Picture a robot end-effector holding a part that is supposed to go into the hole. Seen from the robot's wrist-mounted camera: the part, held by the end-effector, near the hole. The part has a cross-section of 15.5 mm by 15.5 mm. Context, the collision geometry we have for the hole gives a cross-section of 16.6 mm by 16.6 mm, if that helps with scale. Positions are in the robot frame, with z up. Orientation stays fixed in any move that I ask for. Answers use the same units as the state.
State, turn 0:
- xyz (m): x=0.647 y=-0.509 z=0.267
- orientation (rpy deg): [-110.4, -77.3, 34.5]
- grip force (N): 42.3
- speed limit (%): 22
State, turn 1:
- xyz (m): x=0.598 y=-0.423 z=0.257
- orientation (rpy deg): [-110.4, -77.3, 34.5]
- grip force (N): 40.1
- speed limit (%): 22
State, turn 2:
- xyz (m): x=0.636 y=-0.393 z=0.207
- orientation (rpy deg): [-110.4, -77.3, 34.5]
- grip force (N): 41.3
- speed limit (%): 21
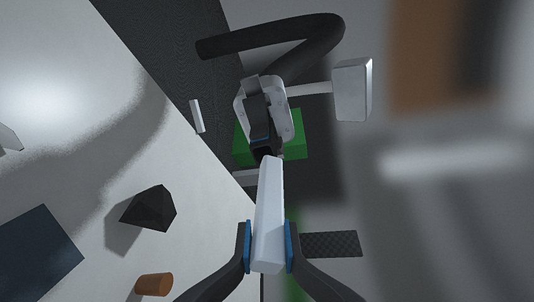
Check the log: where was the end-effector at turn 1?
x=0.598 y=-0.423 z=0.257

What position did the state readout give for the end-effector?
x=0.636 y=-0.393 z=0.207
